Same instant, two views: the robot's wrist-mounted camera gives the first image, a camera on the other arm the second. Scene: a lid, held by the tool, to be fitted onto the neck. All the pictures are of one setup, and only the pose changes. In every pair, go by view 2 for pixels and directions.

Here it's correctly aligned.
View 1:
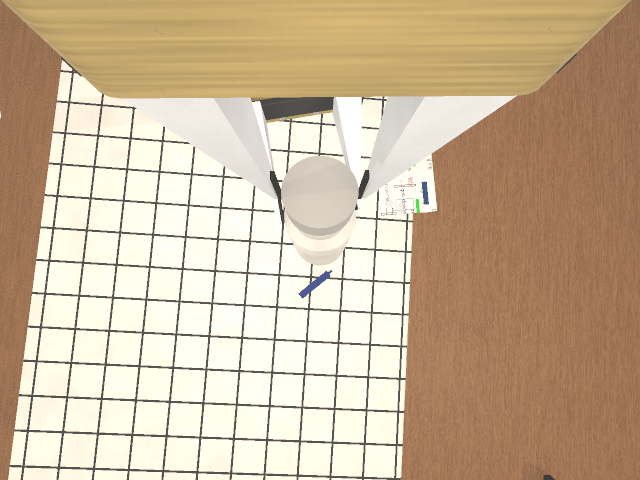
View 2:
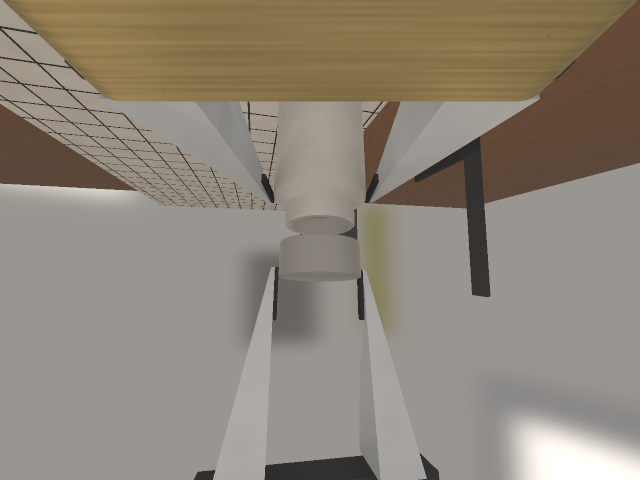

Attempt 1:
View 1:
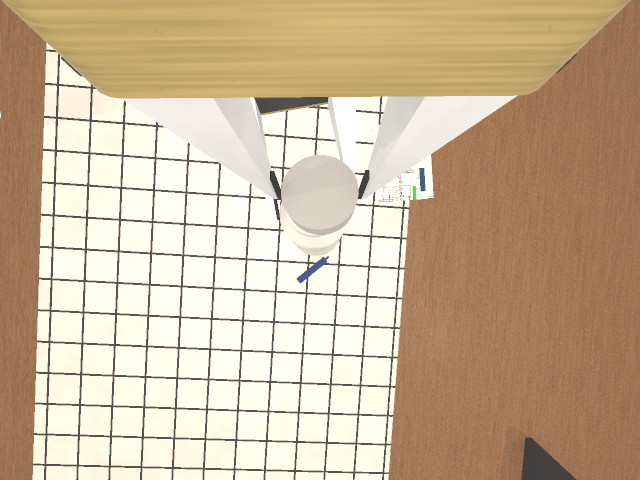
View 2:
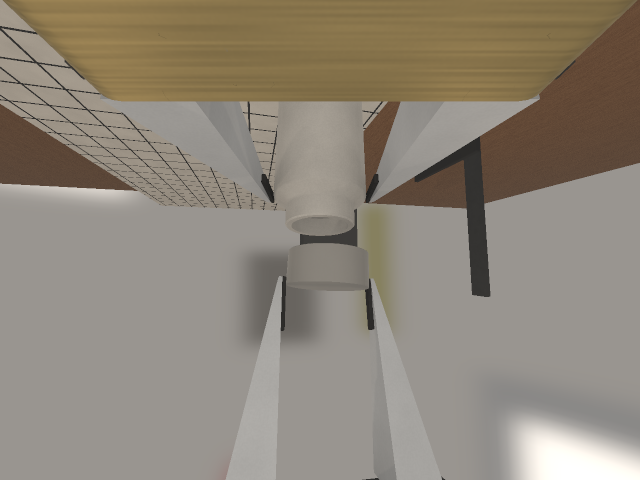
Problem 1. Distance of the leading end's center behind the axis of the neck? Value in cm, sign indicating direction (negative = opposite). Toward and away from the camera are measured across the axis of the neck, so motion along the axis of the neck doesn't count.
0.11
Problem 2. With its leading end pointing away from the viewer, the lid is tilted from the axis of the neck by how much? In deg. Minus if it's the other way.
1

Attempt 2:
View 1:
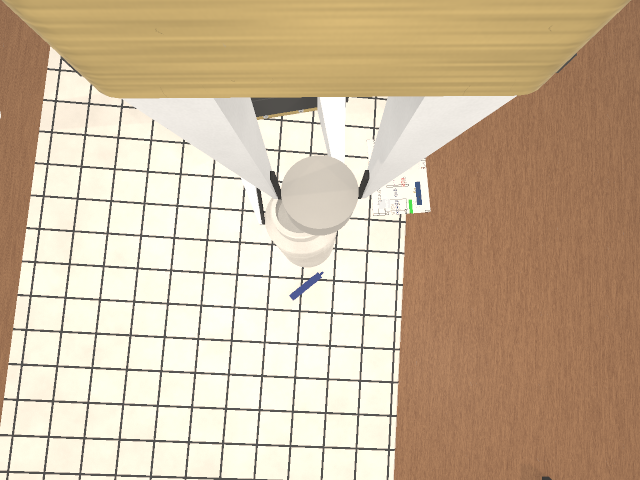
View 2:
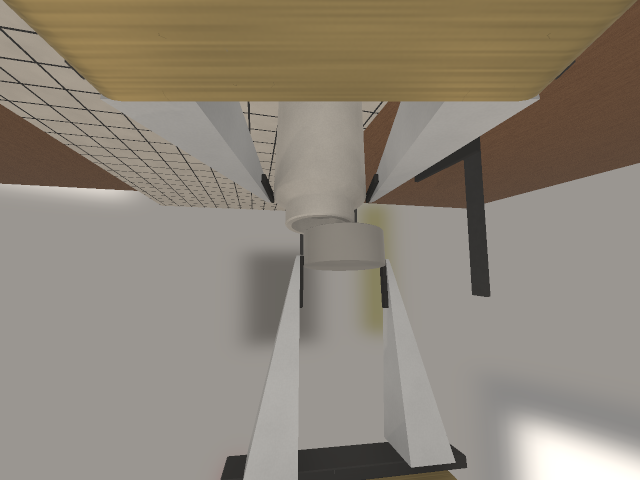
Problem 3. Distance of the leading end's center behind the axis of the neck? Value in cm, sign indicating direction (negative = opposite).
-0.03
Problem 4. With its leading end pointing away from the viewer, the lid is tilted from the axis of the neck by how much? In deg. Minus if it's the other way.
-2

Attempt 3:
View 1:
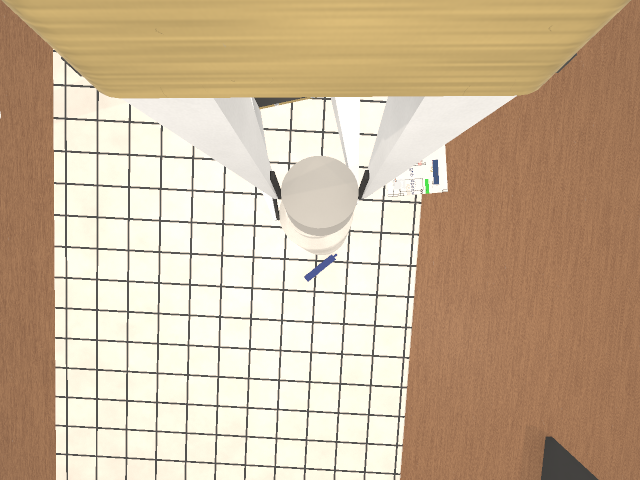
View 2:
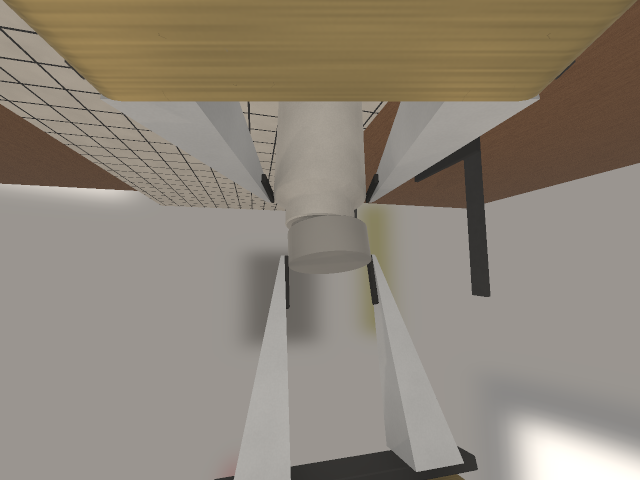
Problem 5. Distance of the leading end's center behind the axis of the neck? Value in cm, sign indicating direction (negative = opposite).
-0.11
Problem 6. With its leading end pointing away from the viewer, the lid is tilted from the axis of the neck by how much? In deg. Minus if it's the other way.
6

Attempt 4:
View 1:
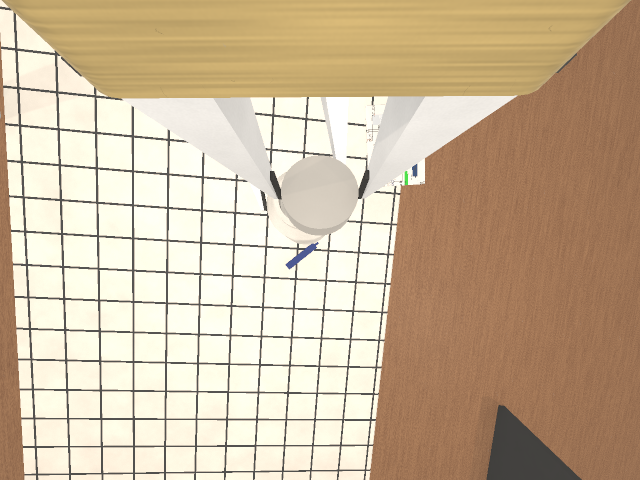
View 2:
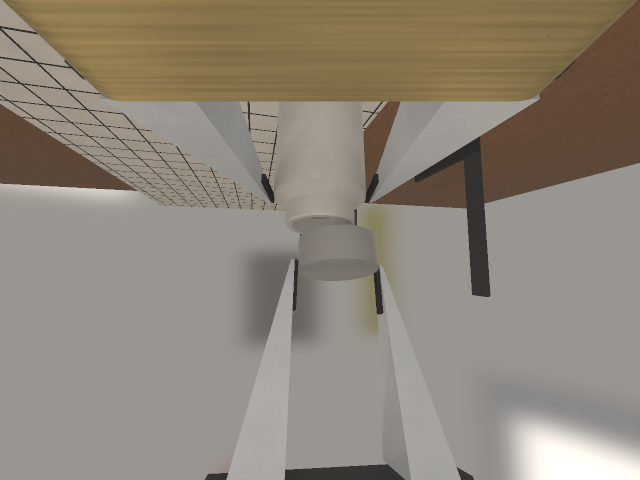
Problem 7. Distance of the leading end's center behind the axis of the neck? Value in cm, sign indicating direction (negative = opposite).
0.62
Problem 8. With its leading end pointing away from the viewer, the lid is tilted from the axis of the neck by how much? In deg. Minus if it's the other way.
8
